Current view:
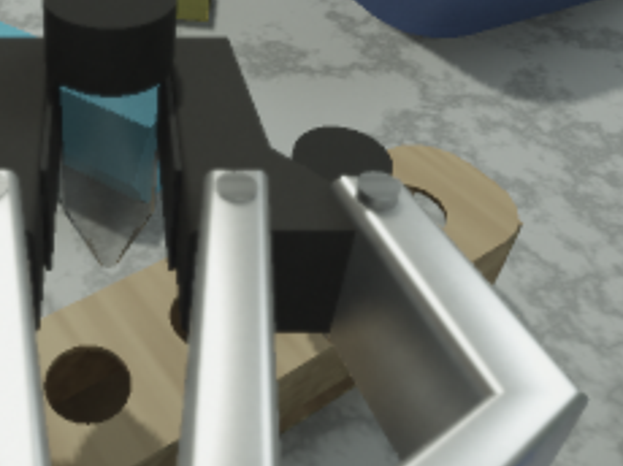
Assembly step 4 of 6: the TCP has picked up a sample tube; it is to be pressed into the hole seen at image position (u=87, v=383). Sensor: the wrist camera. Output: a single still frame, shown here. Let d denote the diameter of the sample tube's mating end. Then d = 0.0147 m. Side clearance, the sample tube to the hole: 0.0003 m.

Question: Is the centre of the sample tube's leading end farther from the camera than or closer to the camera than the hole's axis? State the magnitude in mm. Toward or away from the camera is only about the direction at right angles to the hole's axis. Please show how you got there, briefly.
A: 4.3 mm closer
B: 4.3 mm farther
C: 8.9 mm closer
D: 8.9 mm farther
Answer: Bottom at (108, 259), hole at (87, 383)
Gap along the axis ≈ 22.3 mm
Pushed straight in, it lands at (107, 339)
Its miss has a component of 43.9 px farther from the camera
Scale that way ≈ 4.93 px/mm
Offset = 43.9 / 4.93 = 8.9 mm
Final answer: D

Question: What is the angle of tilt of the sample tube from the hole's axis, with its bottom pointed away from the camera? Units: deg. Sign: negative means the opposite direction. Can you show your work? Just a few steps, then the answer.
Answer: If it were straight, the sample tube would be seen about 40° from end-on
It's seen about 43° from end-on
Its upper end leans 43 - 40 = 3° farther from the camera, so its bottom points closer to the camera
Final answer: -3

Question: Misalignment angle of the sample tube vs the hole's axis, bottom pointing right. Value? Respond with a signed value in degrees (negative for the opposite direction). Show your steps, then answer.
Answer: Bottom at (108, 259)
30 mm back along its center line: (109, 115)
If it were straight, that would be at (109, 121)
The difference has a component of 0.2 px right
At about 6.97 px/mm, that's 0.2 / 6.97 = 0.0 mm
Its upper end leans asin(0.0 / 30) = 0° that way
Final answer: 0
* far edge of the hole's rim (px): (87, 345)
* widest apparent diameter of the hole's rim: 88 px
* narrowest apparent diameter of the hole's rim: 79 px
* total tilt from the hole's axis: 3 degrees
